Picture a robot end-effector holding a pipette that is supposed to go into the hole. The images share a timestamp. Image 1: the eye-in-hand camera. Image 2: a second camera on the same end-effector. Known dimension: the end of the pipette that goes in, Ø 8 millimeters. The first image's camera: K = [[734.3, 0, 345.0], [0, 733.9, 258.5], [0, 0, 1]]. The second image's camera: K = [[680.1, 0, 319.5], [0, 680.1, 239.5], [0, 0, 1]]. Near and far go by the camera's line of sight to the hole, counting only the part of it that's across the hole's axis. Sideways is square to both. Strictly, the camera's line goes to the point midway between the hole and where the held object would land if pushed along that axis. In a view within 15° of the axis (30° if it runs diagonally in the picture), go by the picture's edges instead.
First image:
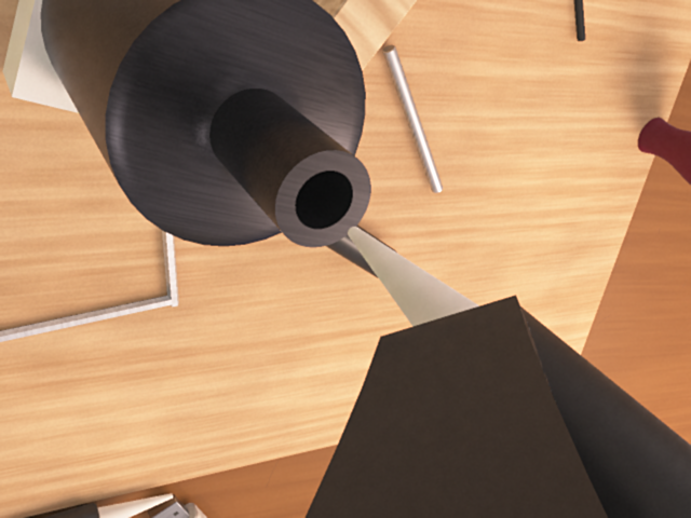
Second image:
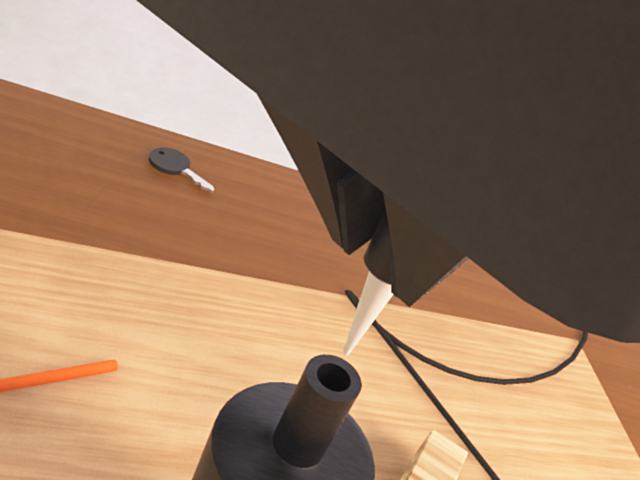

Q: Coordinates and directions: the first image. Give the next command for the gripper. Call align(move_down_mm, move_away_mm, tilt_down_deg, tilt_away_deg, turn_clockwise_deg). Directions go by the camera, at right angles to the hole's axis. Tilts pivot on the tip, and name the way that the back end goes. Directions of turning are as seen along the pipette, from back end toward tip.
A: align(-0.4, 0.1, 0, 0, 0)
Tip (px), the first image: [353, 231]
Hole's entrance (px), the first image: [324, 200]
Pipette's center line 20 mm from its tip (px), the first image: [436, 311]
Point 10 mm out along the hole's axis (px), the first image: [357, 232]
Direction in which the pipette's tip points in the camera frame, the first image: [-0.45, -0.47, 0.76]
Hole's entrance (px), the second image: [333, 377]
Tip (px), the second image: [345, 352]
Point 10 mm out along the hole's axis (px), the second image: [347, 350]
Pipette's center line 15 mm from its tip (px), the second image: [368, 309]
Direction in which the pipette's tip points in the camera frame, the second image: [-0.32, 0.76, 0.57]
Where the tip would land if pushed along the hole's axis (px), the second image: [332, 377]
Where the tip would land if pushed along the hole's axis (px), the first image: [322, 202]
